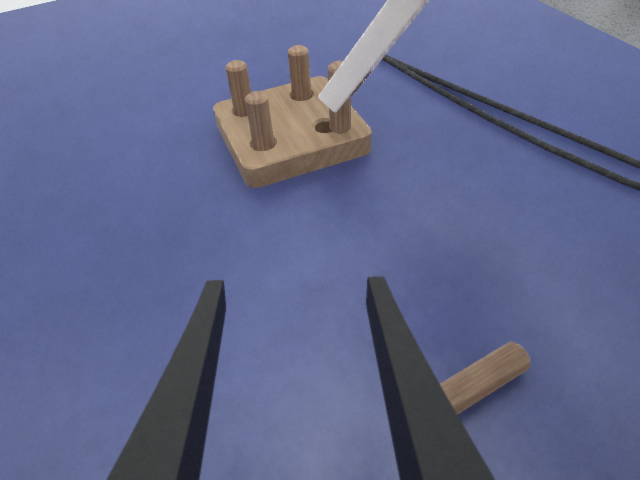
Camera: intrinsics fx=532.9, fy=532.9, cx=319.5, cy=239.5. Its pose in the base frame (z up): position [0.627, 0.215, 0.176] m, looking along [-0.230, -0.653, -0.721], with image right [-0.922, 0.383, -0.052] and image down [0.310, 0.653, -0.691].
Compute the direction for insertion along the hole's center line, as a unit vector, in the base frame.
[0.00, 0.00, -1.00]

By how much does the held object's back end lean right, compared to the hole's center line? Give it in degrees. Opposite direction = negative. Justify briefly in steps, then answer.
Lower end at (340, 128)
30 mm back along its center line: (339, 76)
If it were straight, that would be at (338, 76)
The difference has a component of 0.9 px right
At about 2.06 px/mm, that's 0.9 / 2.06 = 0.4 mm
Its back end leans asin(0.4 / 30) = 1° that way, so its lower end points left
So: 1

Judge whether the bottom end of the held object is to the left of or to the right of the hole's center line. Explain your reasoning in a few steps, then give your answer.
Lower end at (340, 128), hole at (325, 125)
Gap along the axis ≈ 0.5 mm
Pushed straight in, it lands at (340, 129)
Its miss has a component of 14.7 px right
Scale that way ≈ 1.89 px/mm
Offset = 14.7 / 1.89 = 7.8 mm
So: right

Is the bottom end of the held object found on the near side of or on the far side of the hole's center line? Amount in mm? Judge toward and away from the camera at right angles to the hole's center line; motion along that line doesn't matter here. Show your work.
Lower end at (340, 128), hole at (325, 125)
Gap along the axis ≈ 0.5 mm
Pushed straight in, it lands at (340, 129)
Its miss has a component of 4.8 px to the near side
Scale that way ≈ 1.09 px/mm
Offset = 4.8 / 1.09 = 4.4 mm
So: 4.4 mm to the near side

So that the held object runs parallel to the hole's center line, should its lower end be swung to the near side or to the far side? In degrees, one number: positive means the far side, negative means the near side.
0

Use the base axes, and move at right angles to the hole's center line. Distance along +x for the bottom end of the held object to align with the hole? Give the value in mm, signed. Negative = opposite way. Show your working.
Move right ≈ -7.8 mm, along [-0.93, 0.38, 0.00]
Move to the far side ≈ 4.4 mm, along [-0.38, -0.93, 0.00]
x: -7.8 × -0.93 + 4.4 × -0.38 = 5.6 mm
So: 5.6

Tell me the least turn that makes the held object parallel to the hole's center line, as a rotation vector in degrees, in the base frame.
[1, 1, 0]

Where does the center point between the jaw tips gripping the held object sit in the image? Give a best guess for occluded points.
(336, 95)

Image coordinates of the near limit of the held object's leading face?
(340, 133)

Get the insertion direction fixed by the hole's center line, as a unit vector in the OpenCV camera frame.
[0.05, 0.69, 0.72]

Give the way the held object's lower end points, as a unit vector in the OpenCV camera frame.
[0.04, 0.69, 0.73]

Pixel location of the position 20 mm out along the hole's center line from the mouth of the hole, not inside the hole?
(323, 91)
